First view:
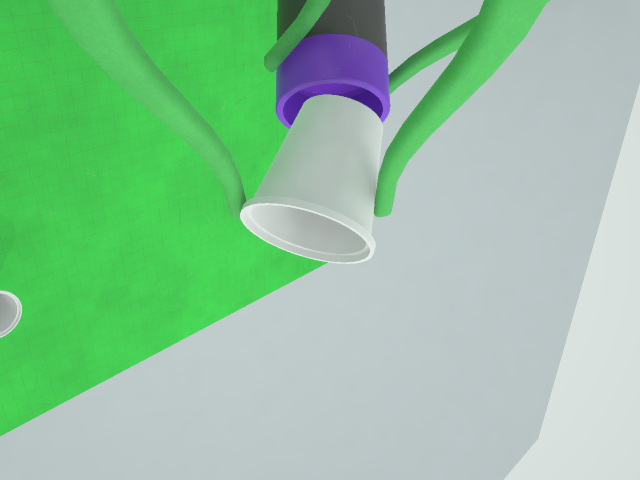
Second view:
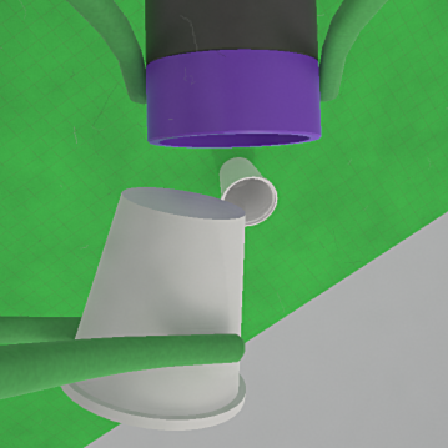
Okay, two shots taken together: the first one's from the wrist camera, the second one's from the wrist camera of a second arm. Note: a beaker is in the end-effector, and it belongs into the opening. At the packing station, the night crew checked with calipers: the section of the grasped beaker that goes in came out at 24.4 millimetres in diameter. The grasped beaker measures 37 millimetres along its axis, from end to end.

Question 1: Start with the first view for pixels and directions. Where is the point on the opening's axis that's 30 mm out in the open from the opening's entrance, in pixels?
(334, 197)

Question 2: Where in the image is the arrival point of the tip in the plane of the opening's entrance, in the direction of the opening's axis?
(341, 82)

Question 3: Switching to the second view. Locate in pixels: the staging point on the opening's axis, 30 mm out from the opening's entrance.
(238, 282)

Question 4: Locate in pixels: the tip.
(184, 202)

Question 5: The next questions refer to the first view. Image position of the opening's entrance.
(332, 112)

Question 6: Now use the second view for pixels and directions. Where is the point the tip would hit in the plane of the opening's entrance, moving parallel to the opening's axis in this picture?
(182, 136)

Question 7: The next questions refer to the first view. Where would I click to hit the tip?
(342, 120)

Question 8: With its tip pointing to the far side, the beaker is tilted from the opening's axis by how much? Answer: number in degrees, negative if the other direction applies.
1

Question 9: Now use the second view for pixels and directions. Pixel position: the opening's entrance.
(234, 140)

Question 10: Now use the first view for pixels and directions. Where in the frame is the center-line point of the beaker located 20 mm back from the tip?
(323, 180)

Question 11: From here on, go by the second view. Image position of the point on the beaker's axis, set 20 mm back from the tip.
(166, 300)

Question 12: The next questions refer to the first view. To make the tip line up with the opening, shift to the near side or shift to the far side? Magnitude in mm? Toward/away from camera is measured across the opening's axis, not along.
far side, 16.4 mm

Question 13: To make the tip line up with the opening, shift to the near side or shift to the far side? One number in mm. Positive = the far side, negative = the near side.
16.4

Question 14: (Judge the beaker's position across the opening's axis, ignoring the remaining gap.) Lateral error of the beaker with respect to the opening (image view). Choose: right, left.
Right

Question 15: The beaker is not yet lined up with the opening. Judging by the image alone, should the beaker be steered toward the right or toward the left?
Toward the left

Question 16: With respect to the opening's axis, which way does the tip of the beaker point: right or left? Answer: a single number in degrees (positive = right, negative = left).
16

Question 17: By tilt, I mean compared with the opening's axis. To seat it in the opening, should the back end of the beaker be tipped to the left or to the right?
right

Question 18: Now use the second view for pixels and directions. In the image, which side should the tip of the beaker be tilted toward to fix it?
Left

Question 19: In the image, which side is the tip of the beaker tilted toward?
Right

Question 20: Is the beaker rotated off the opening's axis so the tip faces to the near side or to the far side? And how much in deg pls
near side, 12°
